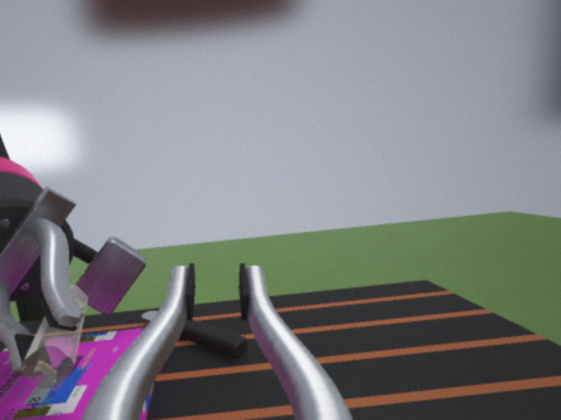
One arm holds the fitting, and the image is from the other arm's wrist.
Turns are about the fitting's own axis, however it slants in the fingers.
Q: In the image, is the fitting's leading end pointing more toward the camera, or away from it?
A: Toward
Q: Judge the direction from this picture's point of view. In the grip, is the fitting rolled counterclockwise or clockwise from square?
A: Clockwise
